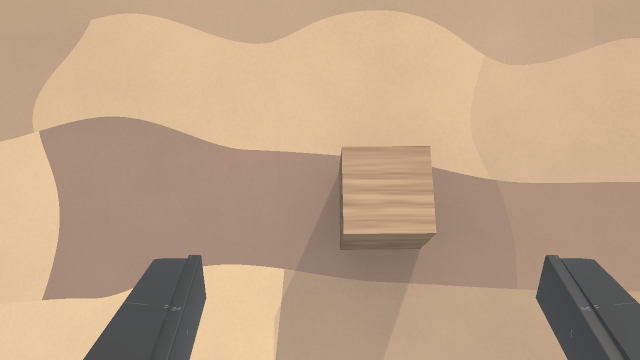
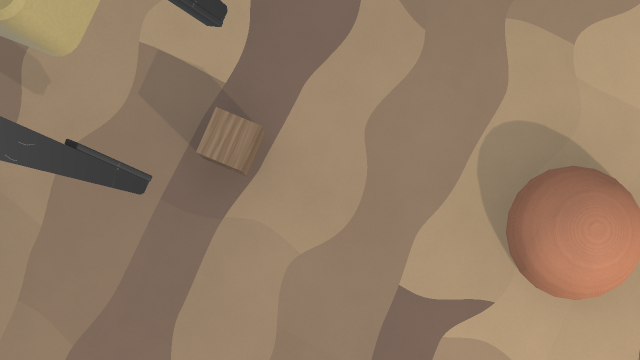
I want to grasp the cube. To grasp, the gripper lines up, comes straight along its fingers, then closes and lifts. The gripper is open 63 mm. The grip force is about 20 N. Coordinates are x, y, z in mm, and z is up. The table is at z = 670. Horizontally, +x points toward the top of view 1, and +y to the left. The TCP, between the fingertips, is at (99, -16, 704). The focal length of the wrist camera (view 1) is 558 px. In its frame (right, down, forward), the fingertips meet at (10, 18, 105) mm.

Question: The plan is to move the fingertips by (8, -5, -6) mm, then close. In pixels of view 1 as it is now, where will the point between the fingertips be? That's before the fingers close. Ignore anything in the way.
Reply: (392, 241)

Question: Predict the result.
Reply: The fingers miss it, and close on air.
